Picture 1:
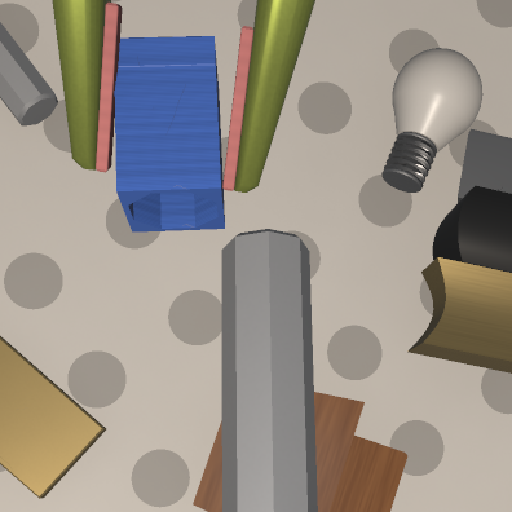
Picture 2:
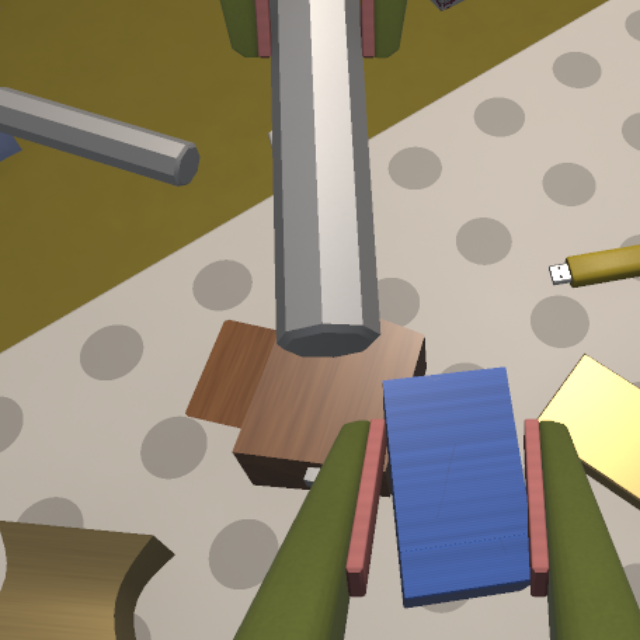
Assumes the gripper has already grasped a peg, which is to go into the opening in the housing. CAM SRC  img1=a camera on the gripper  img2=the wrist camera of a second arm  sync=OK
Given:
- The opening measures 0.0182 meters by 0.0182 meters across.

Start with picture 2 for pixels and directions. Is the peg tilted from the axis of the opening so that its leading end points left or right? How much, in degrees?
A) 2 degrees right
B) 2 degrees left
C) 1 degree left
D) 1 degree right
B

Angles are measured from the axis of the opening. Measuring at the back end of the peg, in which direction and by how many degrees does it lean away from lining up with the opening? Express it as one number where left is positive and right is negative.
-2°

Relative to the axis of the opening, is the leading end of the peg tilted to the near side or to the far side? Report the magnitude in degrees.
3 degrees to the far side

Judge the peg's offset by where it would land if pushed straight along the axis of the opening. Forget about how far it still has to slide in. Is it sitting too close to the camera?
Yes

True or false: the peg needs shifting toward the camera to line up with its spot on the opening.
False

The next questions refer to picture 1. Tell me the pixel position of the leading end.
x=265, y=245

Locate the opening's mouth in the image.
x=174, y=211

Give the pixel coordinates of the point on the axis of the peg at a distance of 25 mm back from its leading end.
x=267, y=360

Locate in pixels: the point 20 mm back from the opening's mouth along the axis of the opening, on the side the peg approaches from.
x=177, y=301

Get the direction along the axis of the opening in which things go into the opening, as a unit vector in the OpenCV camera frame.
[-0.06, -0.98, 0.20]

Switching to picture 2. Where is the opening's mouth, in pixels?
x=441, y=391

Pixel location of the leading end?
x=329, y=345

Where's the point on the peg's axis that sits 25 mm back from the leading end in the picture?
x=323, y=216

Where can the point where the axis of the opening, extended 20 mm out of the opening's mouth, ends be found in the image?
x=428, y=288

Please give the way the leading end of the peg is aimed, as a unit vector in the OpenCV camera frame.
[0.11, 0.93, -0.36]

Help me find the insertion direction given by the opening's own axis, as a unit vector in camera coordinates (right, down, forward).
[0.15, 0.90, -0.40]

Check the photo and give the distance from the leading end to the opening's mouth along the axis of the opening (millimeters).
9.7

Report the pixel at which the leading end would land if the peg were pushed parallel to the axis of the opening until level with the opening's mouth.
x=333, y=398

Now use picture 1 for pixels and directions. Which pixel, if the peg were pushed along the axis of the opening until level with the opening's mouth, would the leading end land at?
x=263, y=201
